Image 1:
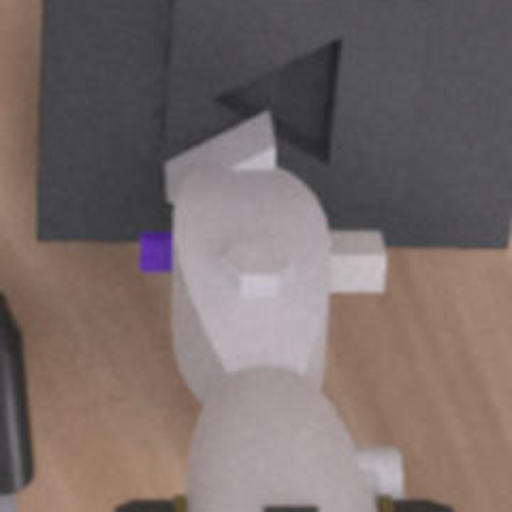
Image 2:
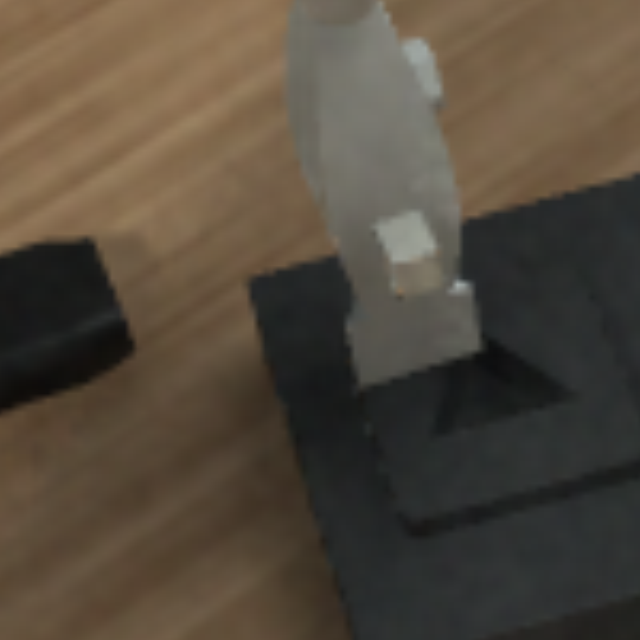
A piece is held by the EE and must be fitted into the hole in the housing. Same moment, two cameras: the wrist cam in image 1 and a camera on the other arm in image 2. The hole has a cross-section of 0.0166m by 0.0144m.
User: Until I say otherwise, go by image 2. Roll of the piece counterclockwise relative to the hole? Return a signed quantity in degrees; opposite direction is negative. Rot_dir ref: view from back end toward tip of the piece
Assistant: 2.6

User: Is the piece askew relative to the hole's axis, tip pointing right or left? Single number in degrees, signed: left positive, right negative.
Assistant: -0.8

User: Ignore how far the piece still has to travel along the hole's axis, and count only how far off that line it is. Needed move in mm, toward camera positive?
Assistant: 5.8 mm

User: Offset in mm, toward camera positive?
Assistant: -5.8 mm

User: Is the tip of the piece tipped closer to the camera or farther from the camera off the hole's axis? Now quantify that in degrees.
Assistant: 2.3° closer

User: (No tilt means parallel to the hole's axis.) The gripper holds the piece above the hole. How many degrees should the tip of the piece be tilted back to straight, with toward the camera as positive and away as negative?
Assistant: -2.3°

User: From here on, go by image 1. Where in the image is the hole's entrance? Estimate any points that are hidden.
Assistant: [293, 101]

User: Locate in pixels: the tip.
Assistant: [232, 161]

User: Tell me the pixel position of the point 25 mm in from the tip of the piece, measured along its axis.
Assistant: [248, 279]

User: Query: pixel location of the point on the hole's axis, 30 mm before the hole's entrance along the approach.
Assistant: [336, 236]

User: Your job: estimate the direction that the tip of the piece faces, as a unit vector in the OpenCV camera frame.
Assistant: [0.00, -0.41, 0.91]

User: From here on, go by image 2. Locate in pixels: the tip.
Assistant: [411, 346]

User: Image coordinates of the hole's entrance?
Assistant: [492, 386]

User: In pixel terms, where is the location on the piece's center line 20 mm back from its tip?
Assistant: [381, 200]

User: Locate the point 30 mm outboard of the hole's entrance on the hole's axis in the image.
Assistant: [459, 169]

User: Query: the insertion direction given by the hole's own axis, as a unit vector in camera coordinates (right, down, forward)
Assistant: [0.10, 0.61, 0.79]

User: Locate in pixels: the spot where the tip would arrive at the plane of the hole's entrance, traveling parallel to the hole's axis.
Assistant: [413, 359]

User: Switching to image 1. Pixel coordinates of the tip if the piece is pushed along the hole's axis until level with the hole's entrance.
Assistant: [230, 153]

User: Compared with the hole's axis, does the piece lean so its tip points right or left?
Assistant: Right

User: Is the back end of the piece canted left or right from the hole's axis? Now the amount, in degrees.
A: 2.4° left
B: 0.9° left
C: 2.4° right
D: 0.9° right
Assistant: A
